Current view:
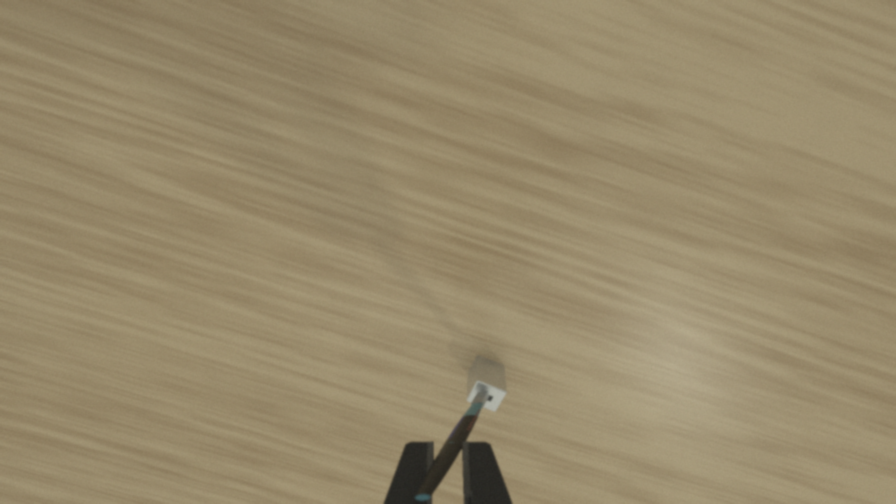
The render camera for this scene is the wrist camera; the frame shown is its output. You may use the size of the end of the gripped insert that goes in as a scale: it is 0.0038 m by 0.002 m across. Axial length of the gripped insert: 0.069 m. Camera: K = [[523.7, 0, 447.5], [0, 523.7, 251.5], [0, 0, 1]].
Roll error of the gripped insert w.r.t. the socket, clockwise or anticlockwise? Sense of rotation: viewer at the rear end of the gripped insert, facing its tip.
anticlockwise

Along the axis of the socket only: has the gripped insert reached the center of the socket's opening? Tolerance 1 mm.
yes

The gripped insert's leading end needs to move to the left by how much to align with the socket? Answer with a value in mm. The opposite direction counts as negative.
-0.9

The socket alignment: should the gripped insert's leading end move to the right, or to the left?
right

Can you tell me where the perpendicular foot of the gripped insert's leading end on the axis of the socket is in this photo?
(486, 398)

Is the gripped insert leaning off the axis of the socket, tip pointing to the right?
yes

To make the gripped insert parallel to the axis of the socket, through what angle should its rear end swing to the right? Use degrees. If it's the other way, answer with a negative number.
12

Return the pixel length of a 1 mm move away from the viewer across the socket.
2.3

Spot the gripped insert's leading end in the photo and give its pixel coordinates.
(483, 393)

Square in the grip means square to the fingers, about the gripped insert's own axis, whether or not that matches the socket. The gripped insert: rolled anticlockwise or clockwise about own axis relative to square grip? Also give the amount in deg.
13 degrees anticlockwise

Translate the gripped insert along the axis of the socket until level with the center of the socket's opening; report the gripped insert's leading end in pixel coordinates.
(483, 392)

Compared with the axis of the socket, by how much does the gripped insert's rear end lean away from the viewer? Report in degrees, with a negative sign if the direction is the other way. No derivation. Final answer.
-18

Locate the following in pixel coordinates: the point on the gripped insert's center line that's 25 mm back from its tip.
(467, 421)

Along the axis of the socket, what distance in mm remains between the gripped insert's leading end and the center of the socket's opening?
0.6 mm

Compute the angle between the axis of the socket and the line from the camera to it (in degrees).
38

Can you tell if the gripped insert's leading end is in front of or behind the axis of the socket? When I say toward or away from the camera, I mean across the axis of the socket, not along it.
in front

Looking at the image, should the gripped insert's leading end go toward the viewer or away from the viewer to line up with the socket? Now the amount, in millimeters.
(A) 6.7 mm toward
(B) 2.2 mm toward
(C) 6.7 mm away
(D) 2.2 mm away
D

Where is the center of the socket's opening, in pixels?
(486, 397)

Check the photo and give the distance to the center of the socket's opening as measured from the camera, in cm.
19.5 cm
